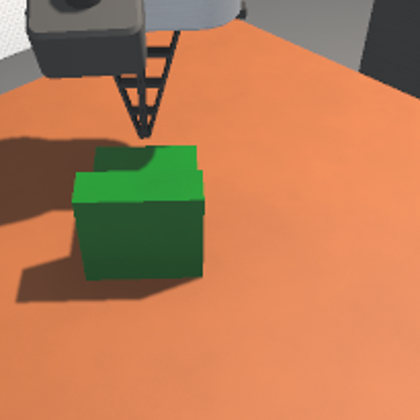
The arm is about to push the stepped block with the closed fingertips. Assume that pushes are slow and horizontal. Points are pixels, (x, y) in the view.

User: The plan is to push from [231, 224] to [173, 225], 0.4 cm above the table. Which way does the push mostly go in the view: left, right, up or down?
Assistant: left

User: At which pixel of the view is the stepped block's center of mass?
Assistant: [144, 209]

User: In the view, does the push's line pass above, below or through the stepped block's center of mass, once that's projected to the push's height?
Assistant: Through it

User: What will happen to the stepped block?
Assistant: It slides along with almost no turn.
